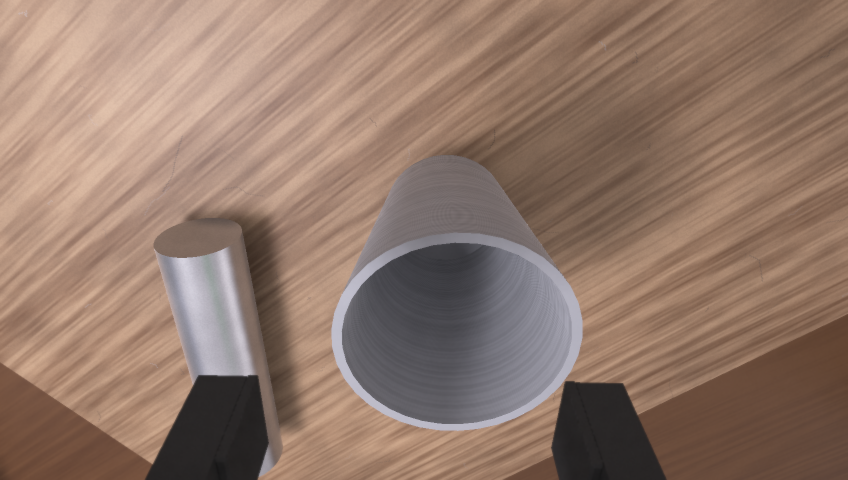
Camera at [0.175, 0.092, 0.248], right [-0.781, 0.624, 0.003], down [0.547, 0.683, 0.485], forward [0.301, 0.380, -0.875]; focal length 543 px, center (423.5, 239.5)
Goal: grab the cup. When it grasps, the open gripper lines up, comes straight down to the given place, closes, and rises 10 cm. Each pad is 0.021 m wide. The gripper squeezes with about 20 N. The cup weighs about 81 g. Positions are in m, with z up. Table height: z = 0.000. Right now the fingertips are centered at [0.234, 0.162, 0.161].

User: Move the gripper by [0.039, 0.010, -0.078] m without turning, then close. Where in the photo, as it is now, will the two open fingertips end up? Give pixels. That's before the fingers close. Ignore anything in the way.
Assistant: [264, 315] and [437, 318]

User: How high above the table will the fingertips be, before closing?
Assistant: 0.083 m

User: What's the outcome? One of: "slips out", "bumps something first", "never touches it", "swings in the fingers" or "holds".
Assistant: holds

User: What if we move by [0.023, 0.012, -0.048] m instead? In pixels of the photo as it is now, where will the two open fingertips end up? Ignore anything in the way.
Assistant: [280, 350] and [484, 354]

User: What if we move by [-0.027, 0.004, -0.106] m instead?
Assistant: [391, 171] and [561, 175]

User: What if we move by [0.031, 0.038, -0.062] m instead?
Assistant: [324, 379] and [502, 382]

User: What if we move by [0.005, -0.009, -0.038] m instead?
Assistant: [263, 296] and [495, 301]

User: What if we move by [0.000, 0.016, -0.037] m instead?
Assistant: [336, 343] and [558, 347]

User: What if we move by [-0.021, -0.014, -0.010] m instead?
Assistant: [296, 296] and [596, 302]
